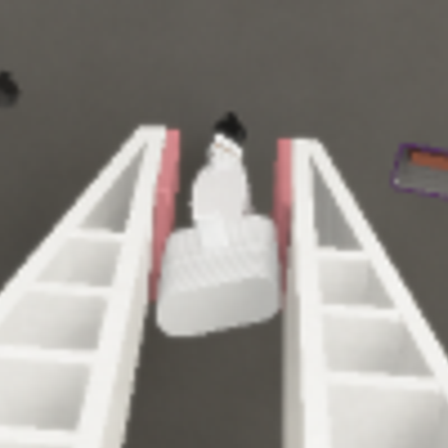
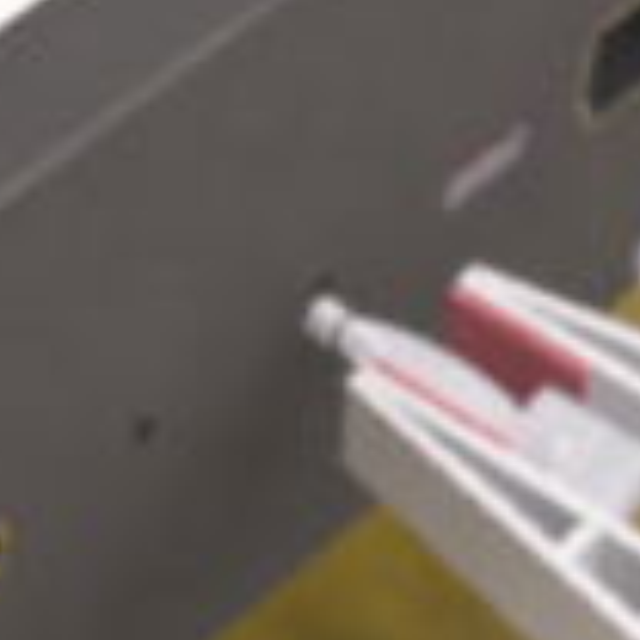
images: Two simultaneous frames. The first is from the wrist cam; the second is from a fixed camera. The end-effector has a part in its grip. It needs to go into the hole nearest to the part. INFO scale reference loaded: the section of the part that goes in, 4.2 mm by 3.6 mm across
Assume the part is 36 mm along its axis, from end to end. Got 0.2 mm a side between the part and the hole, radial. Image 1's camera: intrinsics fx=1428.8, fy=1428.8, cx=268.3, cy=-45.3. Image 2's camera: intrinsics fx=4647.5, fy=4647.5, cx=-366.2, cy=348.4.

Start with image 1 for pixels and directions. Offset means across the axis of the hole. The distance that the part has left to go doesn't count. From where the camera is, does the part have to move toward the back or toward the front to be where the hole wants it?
front
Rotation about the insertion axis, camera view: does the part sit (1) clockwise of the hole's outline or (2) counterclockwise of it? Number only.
2
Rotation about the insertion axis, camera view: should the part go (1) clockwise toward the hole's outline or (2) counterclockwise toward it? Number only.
1
